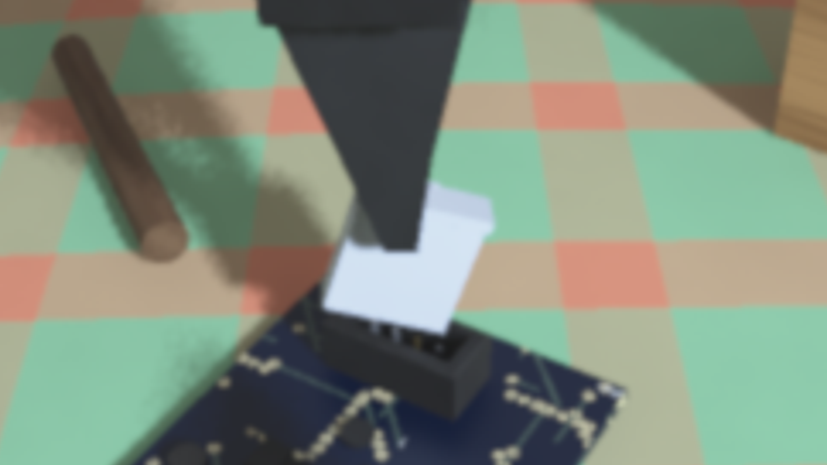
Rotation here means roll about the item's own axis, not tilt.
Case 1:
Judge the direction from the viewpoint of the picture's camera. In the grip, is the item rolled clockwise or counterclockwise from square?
counterclockwise
